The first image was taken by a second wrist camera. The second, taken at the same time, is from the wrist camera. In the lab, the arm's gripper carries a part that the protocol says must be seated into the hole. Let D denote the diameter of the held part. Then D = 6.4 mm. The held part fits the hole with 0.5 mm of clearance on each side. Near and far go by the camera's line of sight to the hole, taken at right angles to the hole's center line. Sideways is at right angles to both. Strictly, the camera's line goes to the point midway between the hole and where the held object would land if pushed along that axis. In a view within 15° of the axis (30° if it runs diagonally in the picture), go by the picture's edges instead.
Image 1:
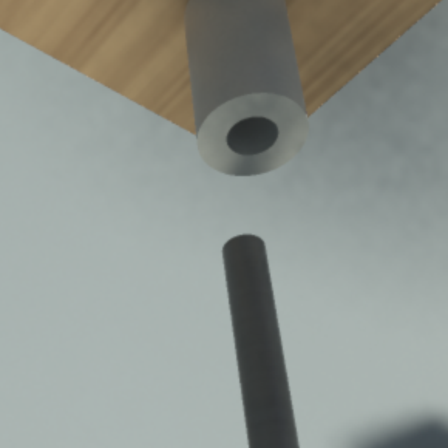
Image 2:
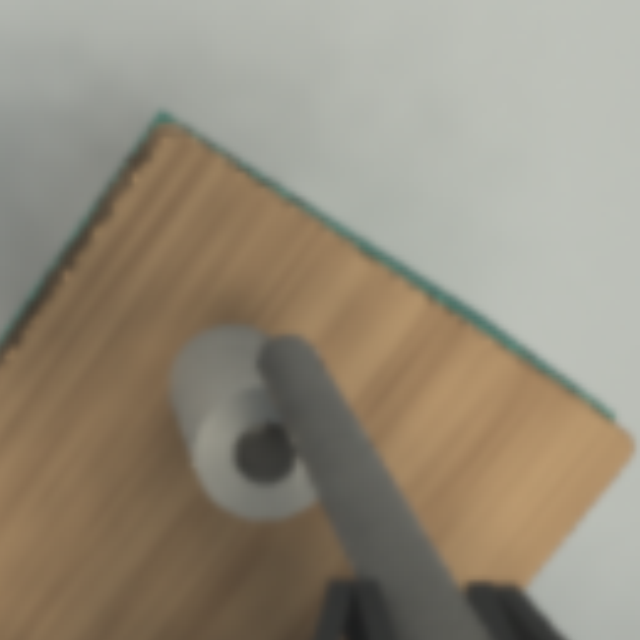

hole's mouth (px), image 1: (252, 136)
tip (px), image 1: (243, 249)
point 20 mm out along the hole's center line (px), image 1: (267, 238)
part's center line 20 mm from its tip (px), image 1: (259, 352)
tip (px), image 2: (287, 362)
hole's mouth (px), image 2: (266, 453)
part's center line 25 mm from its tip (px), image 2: (332, 445)
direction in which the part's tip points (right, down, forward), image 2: [0.07, -0.27, 0.96]
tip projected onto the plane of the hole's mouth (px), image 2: (272, 339)
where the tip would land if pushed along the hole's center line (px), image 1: (237, 201)
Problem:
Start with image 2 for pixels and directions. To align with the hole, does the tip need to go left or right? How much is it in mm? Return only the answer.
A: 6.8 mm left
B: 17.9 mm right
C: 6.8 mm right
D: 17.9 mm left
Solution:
A
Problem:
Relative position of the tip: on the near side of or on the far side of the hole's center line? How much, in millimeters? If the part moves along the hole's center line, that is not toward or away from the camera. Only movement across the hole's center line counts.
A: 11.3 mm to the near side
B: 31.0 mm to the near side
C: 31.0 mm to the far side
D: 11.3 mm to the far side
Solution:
A
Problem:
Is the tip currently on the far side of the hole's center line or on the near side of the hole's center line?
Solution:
near side
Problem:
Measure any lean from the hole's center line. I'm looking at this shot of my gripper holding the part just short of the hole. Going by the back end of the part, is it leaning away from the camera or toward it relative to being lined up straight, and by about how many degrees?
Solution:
Away from the camera, 2°
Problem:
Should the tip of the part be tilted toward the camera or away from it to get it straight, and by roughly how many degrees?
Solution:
Away from the camera, 2°
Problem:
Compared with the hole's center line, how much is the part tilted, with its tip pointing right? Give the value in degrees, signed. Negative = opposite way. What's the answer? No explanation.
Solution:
1
